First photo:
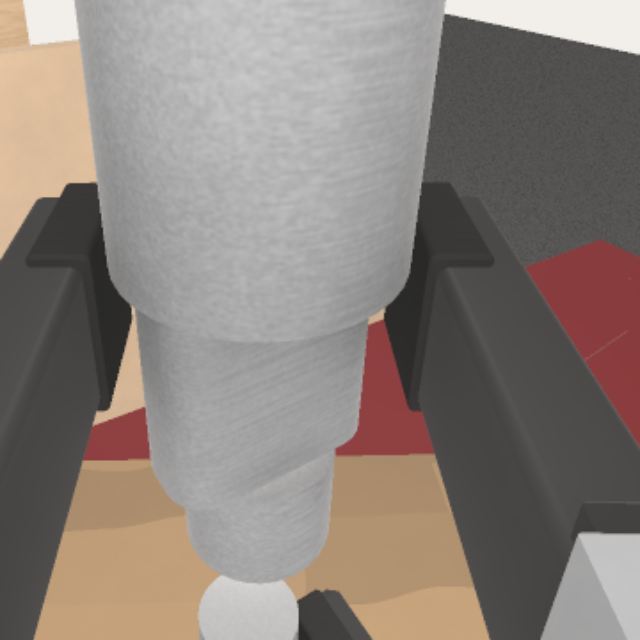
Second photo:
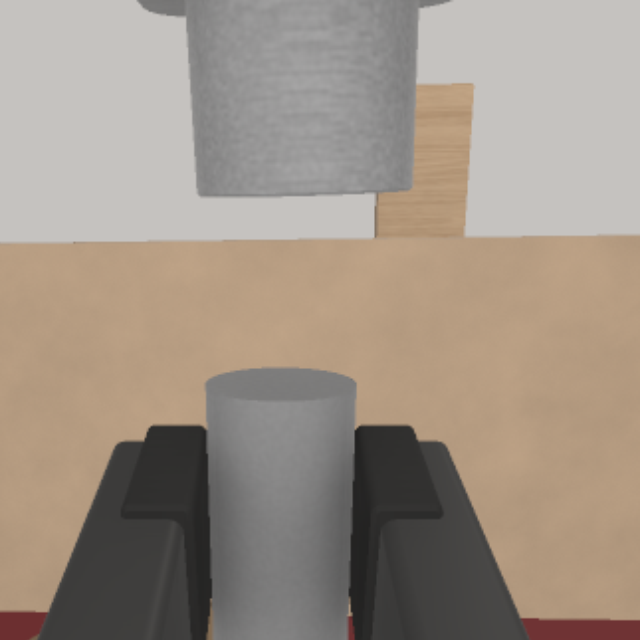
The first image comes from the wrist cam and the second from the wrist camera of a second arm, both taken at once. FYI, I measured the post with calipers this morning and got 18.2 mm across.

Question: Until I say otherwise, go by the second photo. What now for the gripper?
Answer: Move the held cover 3 mm to the left and 1 mm nearer to the camera. Then slide it straight on.
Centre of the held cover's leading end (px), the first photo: [257, 518]
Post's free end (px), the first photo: [248, 612]
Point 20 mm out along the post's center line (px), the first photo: [249, 536]
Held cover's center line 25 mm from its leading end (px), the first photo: [258, 409]
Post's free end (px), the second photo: [280, 382]
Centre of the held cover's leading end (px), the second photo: [304, 193]
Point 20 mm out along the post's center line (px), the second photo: [281, 207]
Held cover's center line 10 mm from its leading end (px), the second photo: [302, 94]
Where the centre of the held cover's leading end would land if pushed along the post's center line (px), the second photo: [301, 380]
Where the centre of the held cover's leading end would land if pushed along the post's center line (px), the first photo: [256, 599]
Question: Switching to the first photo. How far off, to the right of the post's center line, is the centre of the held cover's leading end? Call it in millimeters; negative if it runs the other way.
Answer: 1
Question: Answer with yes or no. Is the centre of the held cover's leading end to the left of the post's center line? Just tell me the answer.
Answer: No
